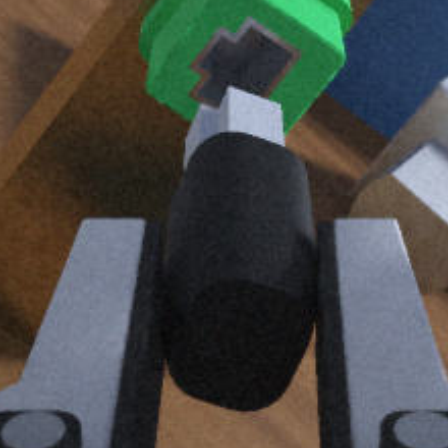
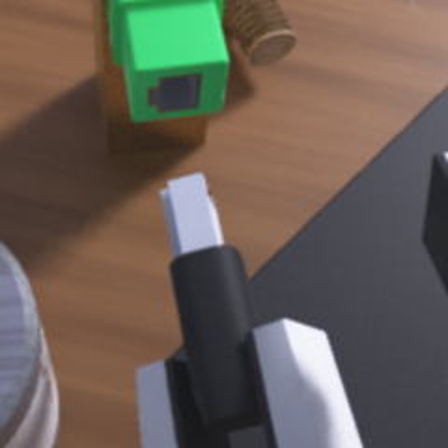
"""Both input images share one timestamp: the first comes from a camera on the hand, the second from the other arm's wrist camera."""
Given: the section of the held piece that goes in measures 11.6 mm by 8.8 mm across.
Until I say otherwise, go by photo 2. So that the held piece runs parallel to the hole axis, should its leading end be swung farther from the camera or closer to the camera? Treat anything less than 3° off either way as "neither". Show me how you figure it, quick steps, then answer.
If it were straight, the held piece would be seen about 65° from end-on
It's seen about 66° from end-on
Its back end leans 66 - 65 = 1° farther from the camera, so its leading end points closer to the camera
Final answer: neither
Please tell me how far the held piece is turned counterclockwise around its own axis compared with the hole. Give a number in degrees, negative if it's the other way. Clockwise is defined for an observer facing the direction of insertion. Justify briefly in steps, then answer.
Across its leading end, its midline runs from [168, 194] to [212, 182]
Matched to the hole, that would run from [168, 191] to [212, 184]
So it's rolled about 14° counterclockwise
Final answer: 14
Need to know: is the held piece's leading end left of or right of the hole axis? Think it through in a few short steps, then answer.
Leading end at [190, 188], hole at [179, 93]
Gap along the axis ≈ 21.7 mm
Pushed straight in, it lands at [172, 93]
Its miss has a component of 6.7 px left
Scale that way ≈ 4.84 px/mm
Offset = 6.7 / 4.84 = 1.4 mm
Final answer: left
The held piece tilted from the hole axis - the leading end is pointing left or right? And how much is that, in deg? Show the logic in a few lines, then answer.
Leading end at [190, 188]
30 mm back along its center line: [224, 343]
If it were straight, that would be at [220, 343]
The difference has a component of 3.9 px right
At about 5.72 px/mm, that's 3.9 / 5.72 = 0.7 mm
Its back end leans asin(0.7 / 30) = 1° that way, so its leading end points left
Final answer: left, 1°
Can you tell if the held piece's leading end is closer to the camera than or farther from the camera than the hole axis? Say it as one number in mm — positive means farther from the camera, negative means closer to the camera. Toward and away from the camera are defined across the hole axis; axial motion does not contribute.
-0.4
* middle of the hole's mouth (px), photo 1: [245, 74]
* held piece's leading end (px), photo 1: [236, 135]
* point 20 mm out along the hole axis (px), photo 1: [245, 137]
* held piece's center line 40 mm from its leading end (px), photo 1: [240, 326]
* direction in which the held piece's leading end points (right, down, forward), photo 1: [-0.03, -0.38, 0.92]
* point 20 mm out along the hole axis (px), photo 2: [196, 180]
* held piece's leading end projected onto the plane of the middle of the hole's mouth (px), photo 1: [237, 67]
